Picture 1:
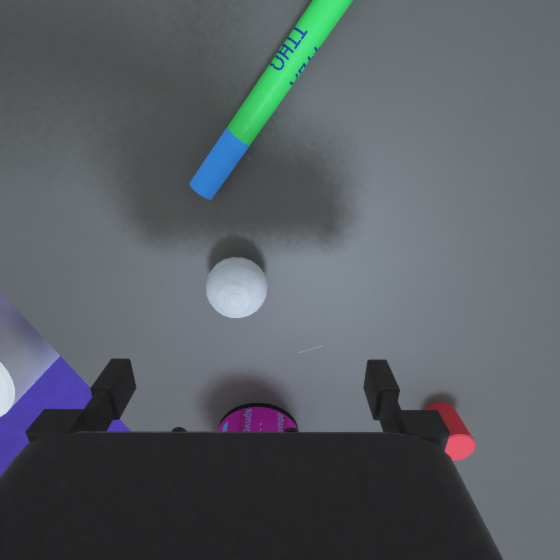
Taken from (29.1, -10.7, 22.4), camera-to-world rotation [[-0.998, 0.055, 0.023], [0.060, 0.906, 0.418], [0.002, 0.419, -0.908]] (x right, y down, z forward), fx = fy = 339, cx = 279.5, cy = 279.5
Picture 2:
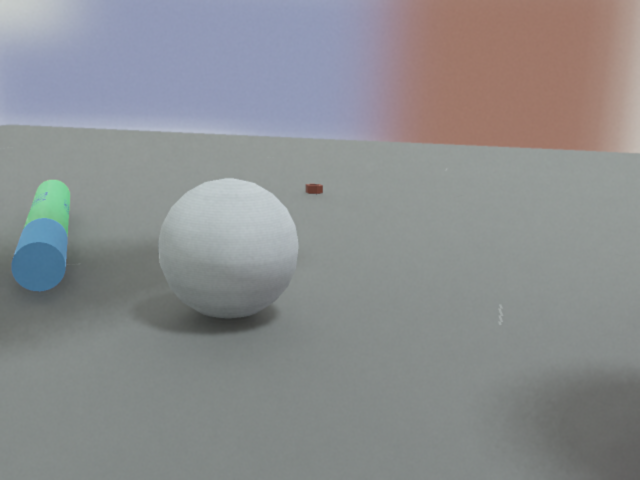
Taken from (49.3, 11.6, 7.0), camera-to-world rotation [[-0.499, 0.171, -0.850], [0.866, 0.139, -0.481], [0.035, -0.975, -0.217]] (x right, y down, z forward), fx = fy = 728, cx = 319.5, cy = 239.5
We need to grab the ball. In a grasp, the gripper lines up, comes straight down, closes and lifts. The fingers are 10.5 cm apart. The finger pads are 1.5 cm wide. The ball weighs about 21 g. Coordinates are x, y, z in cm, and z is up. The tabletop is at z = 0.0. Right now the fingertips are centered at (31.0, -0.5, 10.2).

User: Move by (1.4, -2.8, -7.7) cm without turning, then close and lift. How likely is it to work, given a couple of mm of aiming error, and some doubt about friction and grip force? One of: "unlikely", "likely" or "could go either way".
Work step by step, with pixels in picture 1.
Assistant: Open fingertips: (149, 257) and (316, 258)
Their height above the table: 2.5 cm
Way in: clear.
The fingers overlap it by 0.8 cm from their tips.
They meet a corner or a slope.
That's too steep for friction to hold.
Answer: unlikely

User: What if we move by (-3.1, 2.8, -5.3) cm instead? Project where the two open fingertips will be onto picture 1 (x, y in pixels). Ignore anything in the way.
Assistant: (225, 350) and (392, 351)
